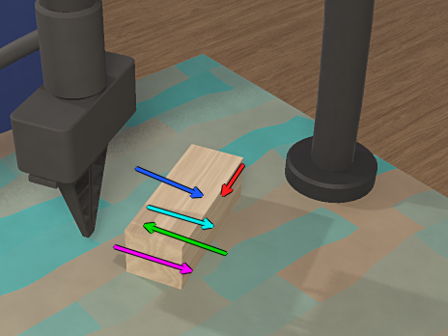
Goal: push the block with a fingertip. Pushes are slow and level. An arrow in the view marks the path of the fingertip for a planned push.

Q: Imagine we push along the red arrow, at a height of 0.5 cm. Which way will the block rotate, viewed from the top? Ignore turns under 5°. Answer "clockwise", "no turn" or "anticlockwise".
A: no turn
